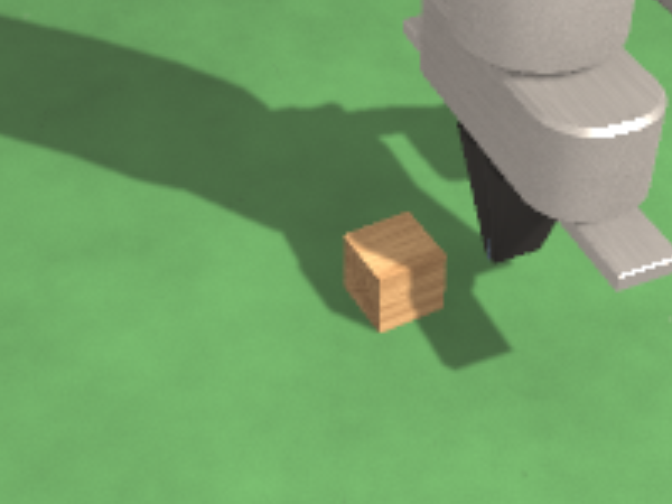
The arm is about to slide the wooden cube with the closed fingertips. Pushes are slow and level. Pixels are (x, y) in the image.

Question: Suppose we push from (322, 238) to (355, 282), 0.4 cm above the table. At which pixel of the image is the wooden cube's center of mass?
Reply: (394, 271)

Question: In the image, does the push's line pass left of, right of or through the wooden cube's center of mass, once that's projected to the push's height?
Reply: Left of it

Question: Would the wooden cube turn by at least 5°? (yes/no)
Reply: yes
